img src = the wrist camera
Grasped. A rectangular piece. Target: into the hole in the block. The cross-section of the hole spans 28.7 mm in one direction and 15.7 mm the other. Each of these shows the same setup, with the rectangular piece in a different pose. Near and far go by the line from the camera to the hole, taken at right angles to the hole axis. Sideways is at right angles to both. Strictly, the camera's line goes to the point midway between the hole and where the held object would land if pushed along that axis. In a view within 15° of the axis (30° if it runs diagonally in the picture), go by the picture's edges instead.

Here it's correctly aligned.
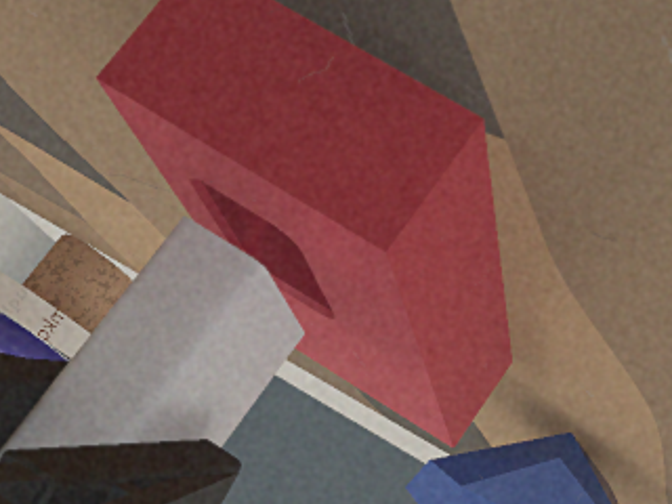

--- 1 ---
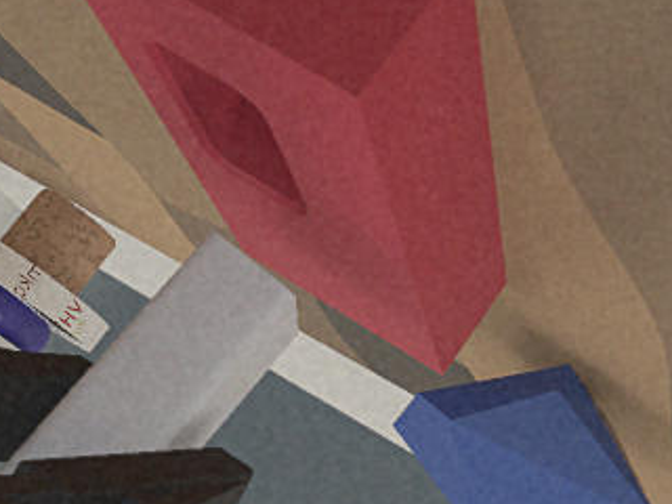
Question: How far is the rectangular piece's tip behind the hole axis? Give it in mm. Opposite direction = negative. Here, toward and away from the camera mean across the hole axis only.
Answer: 14.1
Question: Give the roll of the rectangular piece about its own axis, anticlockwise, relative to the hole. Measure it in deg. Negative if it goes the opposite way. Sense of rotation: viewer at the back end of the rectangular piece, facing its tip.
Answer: -14
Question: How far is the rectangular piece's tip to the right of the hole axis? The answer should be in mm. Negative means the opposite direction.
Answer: 13.8
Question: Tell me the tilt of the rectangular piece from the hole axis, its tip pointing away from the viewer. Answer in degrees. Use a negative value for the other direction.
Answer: -2
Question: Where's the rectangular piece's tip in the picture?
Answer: (258, 286)
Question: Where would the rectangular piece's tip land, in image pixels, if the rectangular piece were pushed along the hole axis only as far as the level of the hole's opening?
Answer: (303, 226)

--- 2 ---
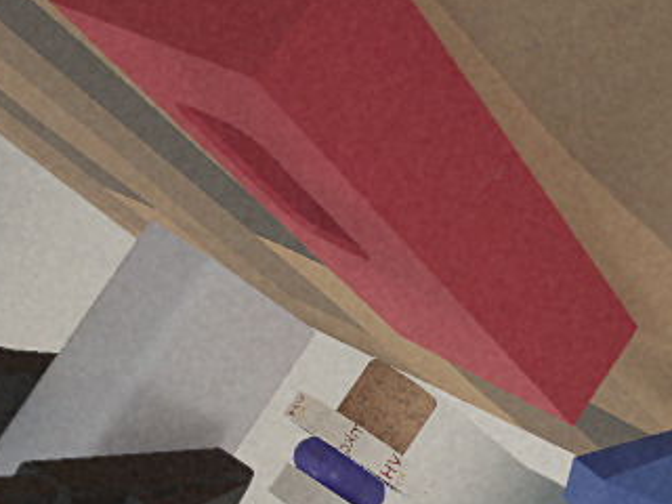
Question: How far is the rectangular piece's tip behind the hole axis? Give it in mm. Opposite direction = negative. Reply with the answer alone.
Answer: 1.8
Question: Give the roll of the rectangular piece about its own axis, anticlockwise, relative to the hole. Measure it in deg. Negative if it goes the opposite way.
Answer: -10
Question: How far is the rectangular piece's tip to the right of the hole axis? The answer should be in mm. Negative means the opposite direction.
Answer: 3.0
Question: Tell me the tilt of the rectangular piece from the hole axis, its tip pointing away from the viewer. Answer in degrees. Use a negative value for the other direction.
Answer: -5
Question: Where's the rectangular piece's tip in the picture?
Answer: (238, 278)
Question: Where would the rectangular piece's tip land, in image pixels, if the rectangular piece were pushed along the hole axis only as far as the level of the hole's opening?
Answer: (294, 201)

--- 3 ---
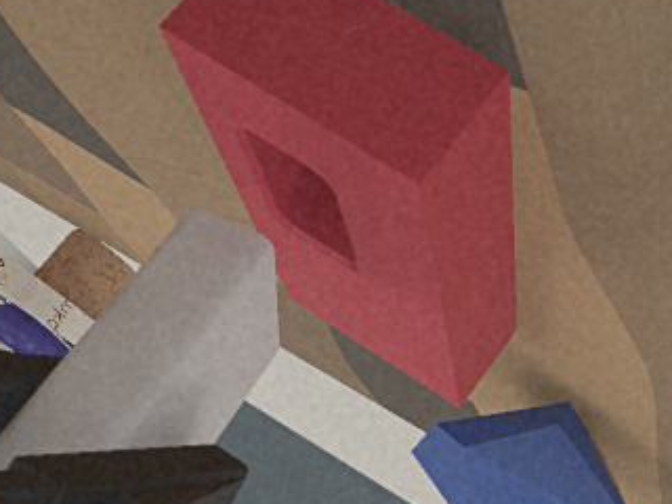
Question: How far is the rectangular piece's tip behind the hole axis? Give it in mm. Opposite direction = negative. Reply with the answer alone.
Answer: -0.8
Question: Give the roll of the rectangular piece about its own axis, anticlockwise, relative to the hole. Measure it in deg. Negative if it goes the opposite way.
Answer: 0
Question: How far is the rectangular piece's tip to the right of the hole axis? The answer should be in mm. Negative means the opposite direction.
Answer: 0.1
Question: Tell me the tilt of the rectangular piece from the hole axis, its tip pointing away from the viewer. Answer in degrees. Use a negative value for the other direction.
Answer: 20
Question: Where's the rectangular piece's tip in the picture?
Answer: (235, 284)
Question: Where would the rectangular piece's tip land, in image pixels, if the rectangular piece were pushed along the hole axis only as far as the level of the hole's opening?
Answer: (301, 203)

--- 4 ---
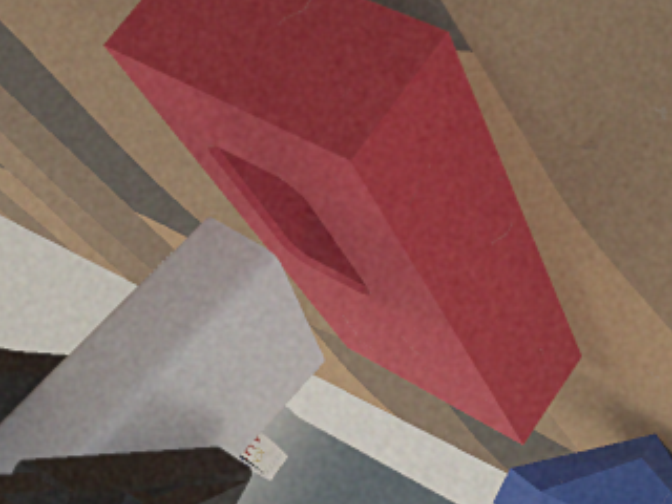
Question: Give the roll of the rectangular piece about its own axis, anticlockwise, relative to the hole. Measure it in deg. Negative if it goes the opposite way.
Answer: -2
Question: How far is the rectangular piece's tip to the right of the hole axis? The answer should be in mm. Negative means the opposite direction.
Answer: 2.9
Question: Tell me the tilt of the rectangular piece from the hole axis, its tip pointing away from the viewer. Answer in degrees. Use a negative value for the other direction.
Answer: 7
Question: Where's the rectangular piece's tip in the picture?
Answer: (268, 293)
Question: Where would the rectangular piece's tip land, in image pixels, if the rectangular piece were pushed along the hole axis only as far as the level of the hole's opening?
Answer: (310, 237)
